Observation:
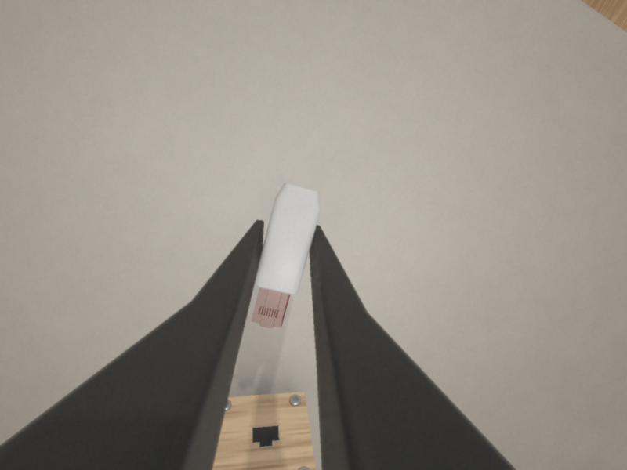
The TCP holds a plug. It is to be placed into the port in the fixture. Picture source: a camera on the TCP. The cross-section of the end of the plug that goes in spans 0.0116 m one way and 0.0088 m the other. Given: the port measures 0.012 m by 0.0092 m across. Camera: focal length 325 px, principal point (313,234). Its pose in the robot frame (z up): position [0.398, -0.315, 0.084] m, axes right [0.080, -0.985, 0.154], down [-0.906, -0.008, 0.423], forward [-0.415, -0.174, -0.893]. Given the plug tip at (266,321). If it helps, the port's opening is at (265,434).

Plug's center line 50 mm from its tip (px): (299,194)
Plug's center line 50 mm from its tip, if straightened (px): (272,197)
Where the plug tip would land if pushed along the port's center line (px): (261,434)
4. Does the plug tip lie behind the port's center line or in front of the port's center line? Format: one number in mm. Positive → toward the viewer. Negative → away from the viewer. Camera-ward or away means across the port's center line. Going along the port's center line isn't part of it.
0.1
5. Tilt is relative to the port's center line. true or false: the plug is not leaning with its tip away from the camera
true
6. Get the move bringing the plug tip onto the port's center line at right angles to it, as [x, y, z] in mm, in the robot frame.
[0.0, -1.9, 0.0]
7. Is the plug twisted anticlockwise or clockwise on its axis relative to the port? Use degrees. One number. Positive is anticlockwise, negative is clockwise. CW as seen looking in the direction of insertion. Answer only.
-6.8
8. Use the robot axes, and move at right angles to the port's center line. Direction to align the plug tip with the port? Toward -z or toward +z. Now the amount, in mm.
0.0 mm
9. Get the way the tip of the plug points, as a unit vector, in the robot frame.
[-0.95, 0.22, 0.23]
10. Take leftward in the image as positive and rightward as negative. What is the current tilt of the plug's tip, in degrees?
11.1°
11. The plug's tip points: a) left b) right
a
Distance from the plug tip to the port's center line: 1.9 mm
